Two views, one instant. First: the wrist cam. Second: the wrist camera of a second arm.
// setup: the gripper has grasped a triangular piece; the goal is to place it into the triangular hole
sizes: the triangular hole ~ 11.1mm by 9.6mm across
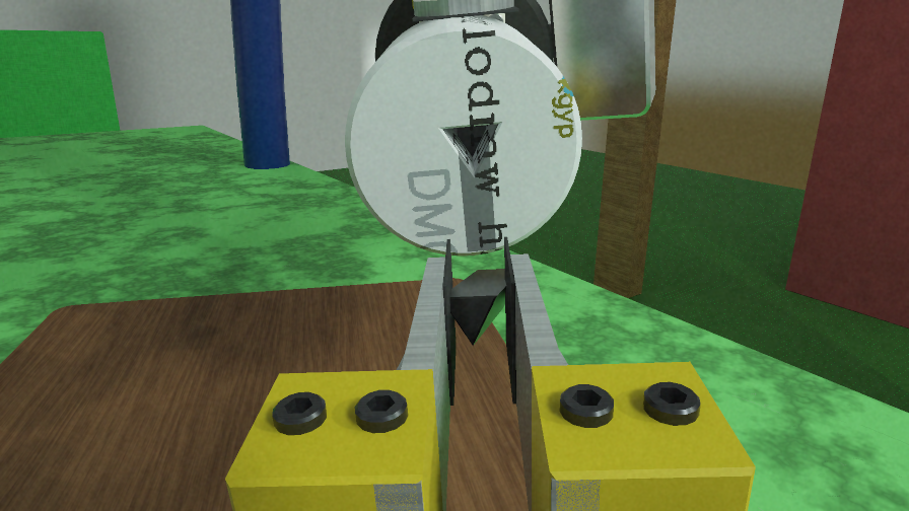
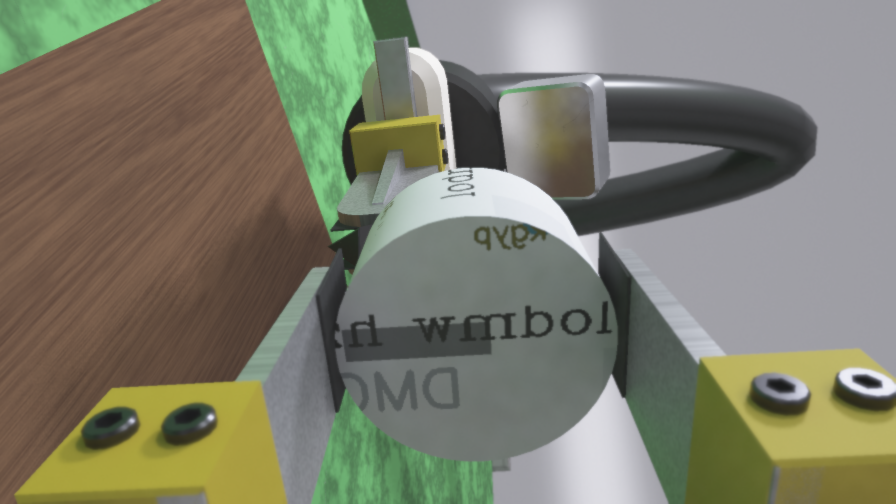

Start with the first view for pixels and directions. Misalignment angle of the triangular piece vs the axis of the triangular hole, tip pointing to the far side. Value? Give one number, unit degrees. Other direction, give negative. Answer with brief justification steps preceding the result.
Tip at [501, 281]
20 mm back along its center line: [480, 302]
If it were straight, that would be at [509, 333]
The difference has a component of 30.3 px to the near side
At about 4.8 px/mm, that's 30.3 / 4.8 = 6.3 mm
Its tail end leans asin(6.3 / 20) = 18° that way, so its tip points to the far side
=> 18
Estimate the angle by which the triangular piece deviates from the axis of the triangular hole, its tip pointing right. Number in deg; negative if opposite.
12
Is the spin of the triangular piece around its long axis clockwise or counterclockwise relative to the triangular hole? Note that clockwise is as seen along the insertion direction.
counterclockwise
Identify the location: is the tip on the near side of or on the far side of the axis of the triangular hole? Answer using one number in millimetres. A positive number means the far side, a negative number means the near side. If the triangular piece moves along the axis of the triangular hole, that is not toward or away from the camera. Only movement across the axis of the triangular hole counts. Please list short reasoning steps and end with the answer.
The first view: tip at [501, 281], triangular hole at [471, 143]
The second view: tip at [348, 248], triangular hole at [477, 265]
Let g be the gap along the axis, d the offset away from the first view's camera, and s the offset to the right in the first view
s ≈ 1.8 mm
In the first view it looks 29.2 mm out along the axis: 0.25 g + 0.97 d - 0.03 s = 29.2
In the second view it looks 6.3 mm out along the axis: 0.4 g + 0.09 d + 0.91 s = 6.3
Solving: g = 5.2 mm, d = 28.8 mm
=> 28.8
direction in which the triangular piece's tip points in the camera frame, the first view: [0.26, -0.14, 0.96]
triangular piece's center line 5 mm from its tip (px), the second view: [358, 245]
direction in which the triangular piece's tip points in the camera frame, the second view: [-0.33, 0.15, -0.93]
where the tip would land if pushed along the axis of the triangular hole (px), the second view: [344, 257]
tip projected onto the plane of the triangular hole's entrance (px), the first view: [499, 270]
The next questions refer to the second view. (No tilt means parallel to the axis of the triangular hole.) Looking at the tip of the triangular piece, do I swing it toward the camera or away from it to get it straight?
Away
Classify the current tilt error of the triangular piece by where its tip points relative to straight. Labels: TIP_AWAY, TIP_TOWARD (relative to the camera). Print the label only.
TIP_TOWARD
